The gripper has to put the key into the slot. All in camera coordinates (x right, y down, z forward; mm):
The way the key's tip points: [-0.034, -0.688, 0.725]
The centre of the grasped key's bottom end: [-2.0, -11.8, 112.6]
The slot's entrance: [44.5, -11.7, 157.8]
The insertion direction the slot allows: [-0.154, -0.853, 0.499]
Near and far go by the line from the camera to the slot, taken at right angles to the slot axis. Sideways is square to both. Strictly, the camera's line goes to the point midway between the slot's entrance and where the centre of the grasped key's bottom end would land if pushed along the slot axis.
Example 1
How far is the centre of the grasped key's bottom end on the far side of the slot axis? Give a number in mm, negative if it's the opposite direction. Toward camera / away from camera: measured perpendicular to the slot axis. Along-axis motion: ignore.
-51.6
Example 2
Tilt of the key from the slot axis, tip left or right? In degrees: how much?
1.7° right
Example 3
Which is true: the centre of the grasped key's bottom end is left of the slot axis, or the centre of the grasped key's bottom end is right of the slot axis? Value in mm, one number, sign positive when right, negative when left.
-36.3
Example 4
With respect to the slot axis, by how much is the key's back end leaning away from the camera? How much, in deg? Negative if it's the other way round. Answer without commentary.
-17.4
